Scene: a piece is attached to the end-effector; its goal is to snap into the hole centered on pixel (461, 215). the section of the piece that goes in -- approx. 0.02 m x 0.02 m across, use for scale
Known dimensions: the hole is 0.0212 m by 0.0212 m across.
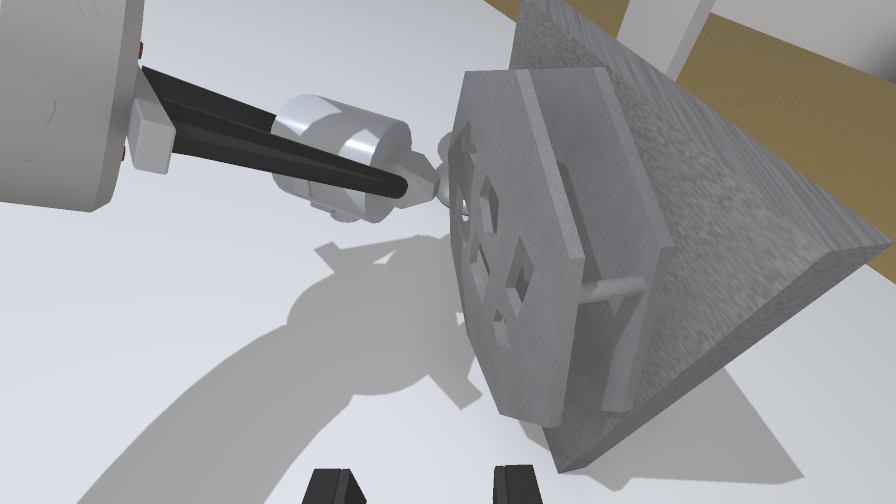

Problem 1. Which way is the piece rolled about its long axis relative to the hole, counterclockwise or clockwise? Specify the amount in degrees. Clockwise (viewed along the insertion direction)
Counterclockwise, 11.6 deg
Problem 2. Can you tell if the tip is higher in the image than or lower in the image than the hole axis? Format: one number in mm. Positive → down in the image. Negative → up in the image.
-13.4
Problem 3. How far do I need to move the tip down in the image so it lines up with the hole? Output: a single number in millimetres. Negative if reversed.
13.4
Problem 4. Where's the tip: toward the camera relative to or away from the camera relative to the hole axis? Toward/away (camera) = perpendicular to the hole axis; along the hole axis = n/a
Toward
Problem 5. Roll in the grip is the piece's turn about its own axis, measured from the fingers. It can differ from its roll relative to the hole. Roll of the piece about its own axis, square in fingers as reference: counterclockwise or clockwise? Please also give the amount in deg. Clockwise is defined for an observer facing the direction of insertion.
Clockwise, 14.1 deg
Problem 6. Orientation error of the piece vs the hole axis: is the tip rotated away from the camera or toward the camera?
Toward
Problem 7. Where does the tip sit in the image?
(436, 189)
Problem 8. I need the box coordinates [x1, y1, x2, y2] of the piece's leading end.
[431, 177, 440, 200]
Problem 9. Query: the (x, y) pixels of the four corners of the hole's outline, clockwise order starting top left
(458, 185), (468, 213), (464, 244), (455, 216)
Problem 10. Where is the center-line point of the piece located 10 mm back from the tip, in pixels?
(416, 182)
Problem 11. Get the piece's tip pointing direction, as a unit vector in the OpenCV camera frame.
[0.93, 0.33, -0.16]
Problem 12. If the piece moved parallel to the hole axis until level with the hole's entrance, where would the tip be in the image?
(464, 186)
